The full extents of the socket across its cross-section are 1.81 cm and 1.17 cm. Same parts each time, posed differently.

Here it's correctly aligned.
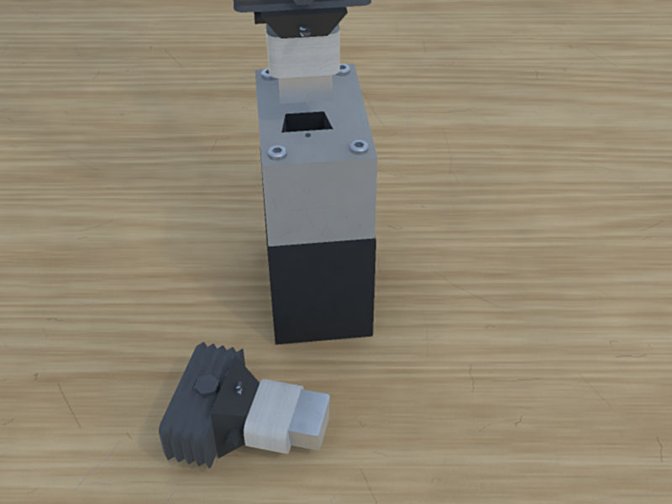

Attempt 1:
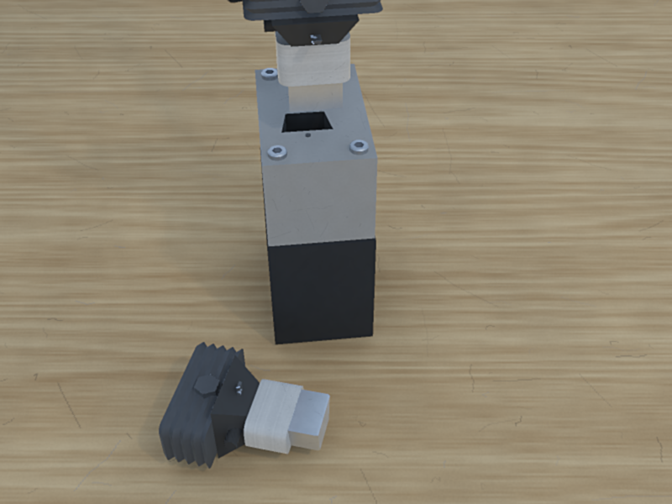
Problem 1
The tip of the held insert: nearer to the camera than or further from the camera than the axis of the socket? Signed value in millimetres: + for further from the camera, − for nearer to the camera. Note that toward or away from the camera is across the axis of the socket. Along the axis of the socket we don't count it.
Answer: -4.6

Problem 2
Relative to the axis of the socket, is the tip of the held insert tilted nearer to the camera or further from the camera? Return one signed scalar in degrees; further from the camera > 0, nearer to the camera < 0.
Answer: 0
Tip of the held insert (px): [314, 101]
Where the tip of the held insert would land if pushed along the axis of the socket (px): [315, 128]

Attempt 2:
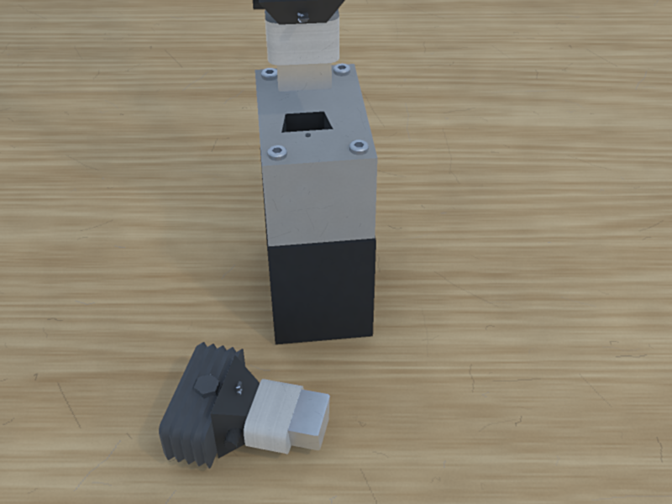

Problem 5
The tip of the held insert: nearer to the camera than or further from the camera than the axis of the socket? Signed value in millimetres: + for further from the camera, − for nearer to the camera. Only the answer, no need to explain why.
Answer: 0.0

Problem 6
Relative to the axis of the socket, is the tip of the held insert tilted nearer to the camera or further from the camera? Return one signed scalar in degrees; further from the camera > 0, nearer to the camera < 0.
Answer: 0
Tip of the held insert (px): [304, 82]
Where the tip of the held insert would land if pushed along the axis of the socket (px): [305, 121]

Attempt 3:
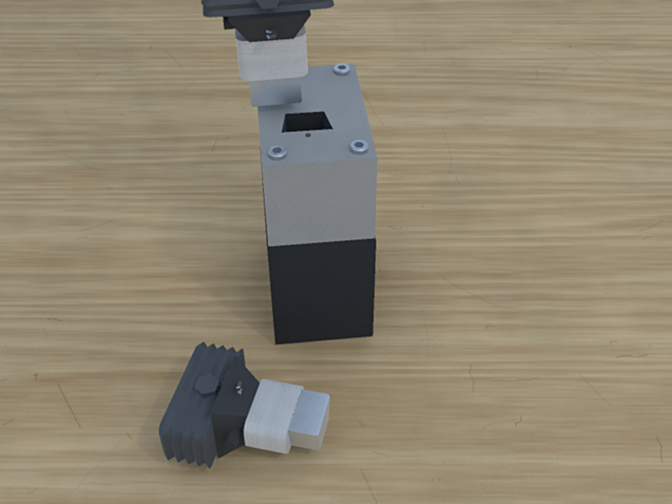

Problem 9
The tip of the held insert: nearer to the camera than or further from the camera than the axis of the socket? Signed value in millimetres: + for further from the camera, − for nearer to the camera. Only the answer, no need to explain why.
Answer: 10.3

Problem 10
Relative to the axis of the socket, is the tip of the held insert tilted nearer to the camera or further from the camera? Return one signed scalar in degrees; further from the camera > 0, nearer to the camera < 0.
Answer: -3
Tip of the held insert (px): [275, 97]
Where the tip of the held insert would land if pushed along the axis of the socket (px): [276, 106]

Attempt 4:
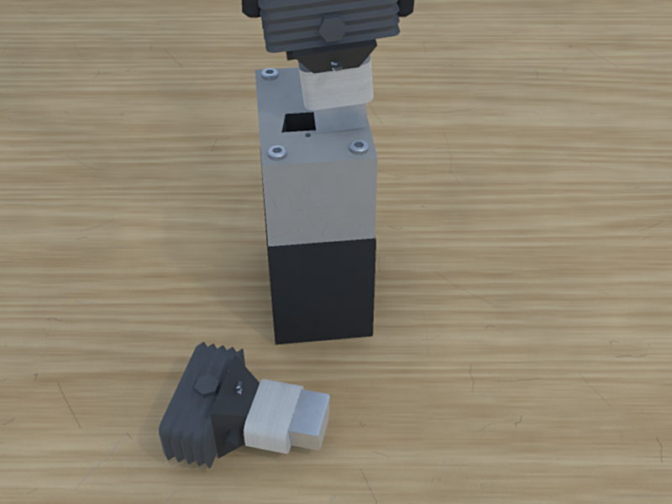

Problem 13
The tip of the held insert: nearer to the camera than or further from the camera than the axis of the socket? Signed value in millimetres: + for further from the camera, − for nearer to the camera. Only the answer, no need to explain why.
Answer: -1.9

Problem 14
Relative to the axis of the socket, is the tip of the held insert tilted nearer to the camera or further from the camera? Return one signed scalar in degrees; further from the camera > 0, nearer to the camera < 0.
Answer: 2
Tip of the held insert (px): [340, 121]
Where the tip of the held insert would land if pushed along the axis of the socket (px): [340, 123]

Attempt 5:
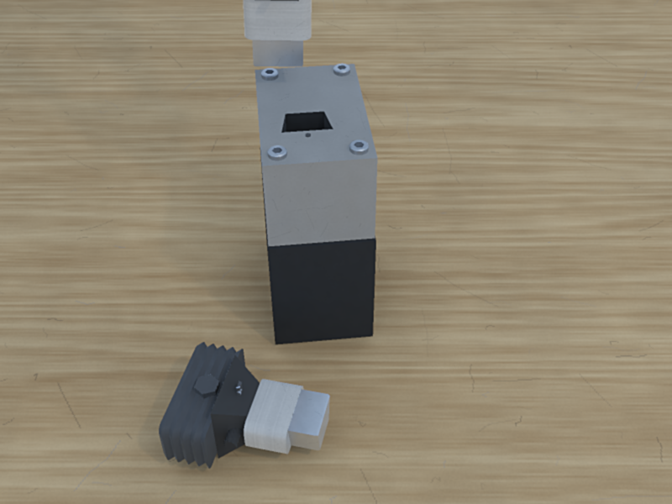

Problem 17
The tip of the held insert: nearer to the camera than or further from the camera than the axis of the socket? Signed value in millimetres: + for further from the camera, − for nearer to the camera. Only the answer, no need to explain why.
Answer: 24.7

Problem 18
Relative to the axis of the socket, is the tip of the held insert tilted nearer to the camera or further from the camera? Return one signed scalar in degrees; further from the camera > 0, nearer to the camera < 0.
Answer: -4
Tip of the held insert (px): [278, 59]
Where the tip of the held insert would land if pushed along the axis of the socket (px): [280, 85]
